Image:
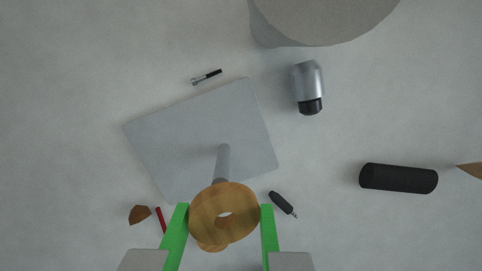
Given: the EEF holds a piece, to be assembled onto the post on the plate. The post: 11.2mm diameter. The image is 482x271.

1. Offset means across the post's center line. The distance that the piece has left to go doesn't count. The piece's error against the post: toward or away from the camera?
Away

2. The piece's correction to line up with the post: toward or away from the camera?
Toward

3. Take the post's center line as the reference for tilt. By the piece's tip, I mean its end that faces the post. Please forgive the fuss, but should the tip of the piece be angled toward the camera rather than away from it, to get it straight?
No

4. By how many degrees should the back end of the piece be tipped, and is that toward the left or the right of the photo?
10.8°, toward the left.

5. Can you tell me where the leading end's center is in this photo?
(224, 208)

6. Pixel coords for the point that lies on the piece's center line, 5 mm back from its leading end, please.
(225, 216)

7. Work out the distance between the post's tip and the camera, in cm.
11.2 cm

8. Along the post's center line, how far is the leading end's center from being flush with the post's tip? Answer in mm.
15.4 mm

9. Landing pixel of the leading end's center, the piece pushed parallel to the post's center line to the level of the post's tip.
(225, 190)

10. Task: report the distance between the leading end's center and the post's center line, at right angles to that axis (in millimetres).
4.7
